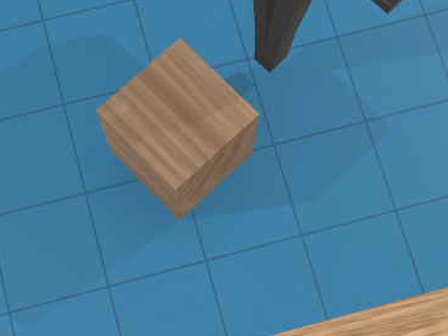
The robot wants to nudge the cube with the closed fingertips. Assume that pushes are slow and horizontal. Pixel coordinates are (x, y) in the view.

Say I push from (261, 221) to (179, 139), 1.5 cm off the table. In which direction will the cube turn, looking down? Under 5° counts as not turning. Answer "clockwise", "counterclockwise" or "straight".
straight
